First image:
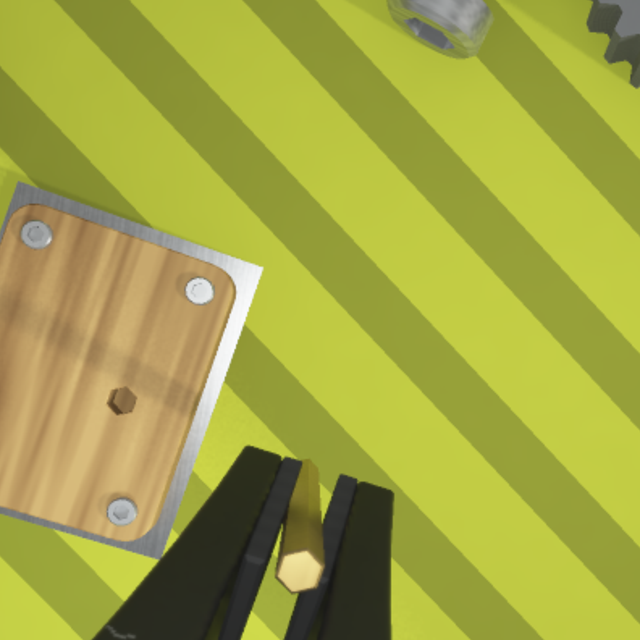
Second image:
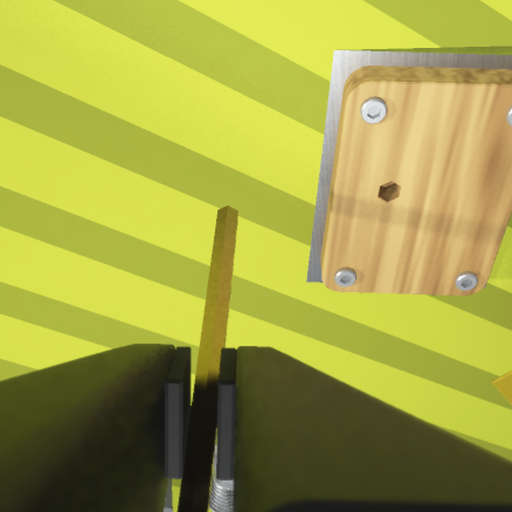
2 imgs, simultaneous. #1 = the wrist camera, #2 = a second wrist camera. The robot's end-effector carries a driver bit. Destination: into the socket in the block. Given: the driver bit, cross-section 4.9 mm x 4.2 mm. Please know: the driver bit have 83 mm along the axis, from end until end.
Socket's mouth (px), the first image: [121, 400]
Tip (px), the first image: [304, 471]
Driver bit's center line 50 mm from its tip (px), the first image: [302, 516]
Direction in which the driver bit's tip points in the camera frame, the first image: [-0.23, -0.05, 0.97]
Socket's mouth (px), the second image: [389, 192]
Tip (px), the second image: [228, 214]
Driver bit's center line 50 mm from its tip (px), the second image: [206, 394]
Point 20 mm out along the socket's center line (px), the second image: [401, 248]
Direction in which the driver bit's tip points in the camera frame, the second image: [0.07, -0.74, 0.67]
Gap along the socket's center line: 11.4 mm
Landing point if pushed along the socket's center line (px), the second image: [229, 183]
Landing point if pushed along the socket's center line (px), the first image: [307, 464]
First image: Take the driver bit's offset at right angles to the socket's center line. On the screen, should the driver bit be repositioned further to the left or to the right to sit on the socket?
It should be repositioned further to the left.
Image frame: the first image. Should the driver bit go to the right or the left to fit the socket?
It should go to the left.
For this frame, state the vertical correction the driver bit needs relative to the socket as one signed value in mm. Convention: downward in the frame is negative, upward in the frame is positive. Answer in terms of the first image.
+12.3 mm
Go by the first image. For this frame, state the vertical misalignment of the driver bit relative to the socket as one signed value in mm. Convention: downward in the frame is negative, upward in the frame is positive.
-12.3 mm
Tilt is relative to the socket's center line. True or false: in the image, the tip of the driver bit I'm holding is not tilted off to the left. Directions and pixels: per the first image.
False
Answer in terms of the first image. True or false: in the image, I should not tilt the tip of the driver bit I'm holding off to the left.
True
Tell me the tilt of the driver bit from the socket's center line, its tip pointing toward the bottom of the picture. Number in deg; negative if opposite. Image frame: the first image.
-1
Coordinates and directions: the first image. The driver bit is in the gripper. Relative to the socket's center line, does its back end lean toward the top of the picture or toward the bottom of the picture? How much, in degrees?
Down, 1 deg
